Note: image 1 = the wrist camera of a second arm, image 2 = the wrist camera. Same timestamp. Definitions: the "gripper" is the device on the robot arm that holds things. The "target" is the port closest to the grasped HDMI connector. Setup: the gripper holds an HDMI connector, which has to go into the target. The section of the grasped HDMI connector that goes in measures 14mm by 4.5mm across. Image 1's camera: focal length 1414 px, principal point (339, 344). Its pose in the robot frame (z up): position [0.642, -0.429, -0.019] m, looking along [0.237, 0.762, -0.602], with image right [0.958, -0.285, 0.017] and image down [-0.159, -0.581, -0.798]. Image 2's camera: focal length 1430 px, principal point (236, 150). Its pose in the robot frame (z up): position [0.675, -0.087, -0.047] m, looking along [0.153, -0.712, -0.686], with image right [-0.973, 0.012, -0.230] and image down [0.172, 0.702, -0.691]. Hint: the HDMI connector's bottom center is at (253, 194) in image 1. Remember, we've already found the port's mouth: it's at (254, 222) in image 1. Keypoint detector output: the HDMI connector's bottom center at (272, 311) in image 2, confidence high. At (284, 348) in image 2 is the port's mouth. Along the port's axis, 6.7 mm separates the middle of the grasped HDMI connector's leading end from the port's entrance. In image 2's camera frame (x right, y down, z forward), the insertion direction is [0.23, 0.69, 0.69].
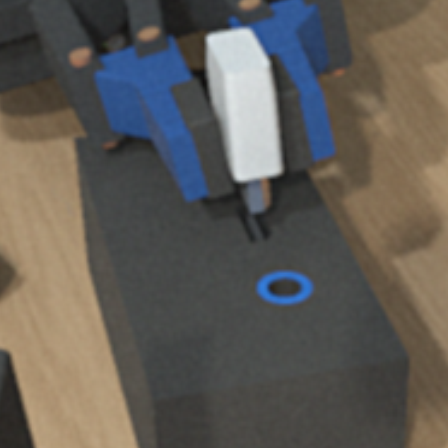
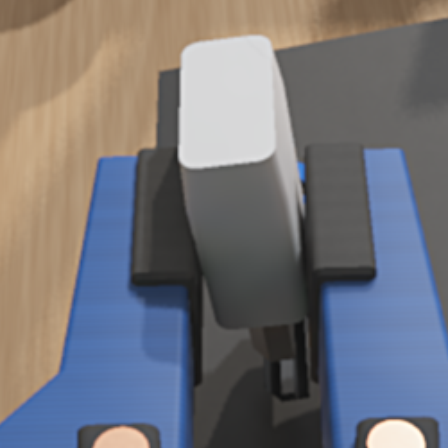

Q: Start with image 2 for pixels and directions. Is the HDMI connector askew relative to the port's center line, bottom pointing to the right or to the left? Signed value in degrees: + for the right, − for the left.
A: -4

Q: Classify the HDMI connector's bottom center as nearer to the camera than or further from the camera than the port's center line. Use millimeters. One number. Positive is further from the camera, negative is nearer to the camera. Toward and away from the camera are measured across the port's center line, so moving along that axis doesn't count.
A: 0.0

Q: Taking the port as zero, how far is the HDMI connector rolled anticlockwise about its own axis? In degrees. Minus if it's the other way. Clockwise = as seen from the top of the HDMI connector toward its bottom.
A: 0
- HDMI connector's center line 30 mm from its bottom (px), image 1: (238, 61)
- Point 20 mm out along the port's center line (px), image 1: (252, 136)
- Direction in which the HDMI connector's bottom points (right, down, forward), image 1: [0.06, 0.78, 0.62]
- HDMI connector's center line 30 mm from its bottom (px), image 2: (230, 115)
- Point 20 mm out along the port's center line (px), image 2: (245, 233)
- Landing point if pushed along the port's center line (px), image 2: (285, 348)
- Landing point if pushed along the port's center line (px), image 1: (254, 222)
